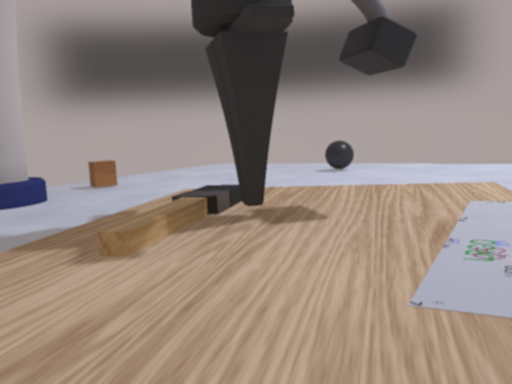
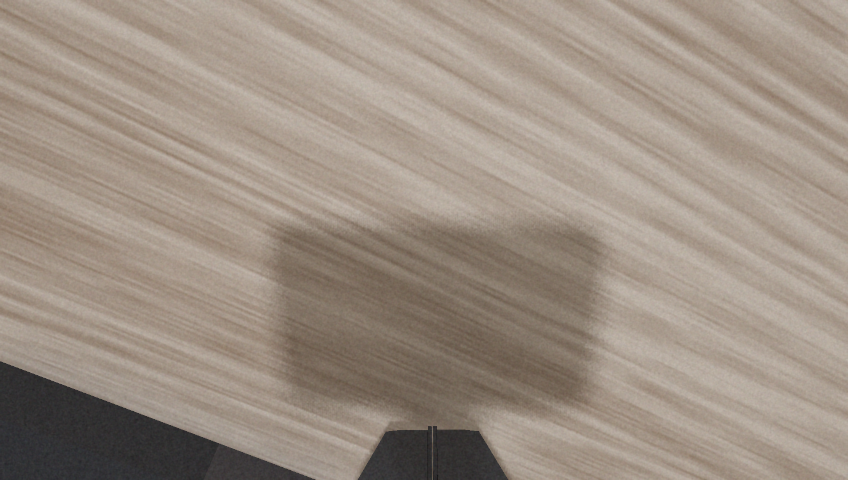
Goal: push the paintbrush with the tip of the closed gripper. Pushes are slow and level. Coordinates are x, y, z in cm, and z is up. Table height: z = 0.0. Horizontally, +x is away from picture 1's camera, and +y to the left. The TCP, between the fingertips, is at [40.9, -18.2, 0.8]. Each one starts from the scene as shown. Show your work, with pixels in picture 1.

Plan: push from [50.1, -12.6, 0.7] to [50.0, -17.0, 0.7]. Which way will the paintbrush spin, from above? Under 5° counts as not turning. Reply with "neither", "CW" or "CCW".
Center of mass: [191, 207]
Path: [185, 192] to [238, 189]
Looking along the push, its line passes 7.9 cm left of the center of mass.
Pushing on the left turns it clockwise.
Answer: CW

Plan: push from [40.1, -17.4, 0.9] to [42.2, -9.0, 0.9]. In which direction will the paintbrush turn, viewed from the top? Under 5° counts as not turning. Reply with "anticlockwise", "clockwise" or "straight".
Center of mass: [191, 207]
Path: [239, 206] to [115, 207]
Looking along the push, its line passes 1.3 cm left of the center of mass.
Pushing on the left turns it clockwise.
Answer: clockwise

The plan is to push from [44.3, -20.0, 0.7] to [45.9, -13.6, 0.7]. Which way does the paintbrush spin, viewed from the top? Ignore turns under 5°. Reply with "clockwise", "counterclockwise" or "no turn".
Center of mass: [191, 207]
Path: [277, 196] to [191, 198]
Looking along the push, its line passes 3.4 cm right of the center of mass.
Pushing on the right turns it counterclockwise.
Answer: counterclockwise
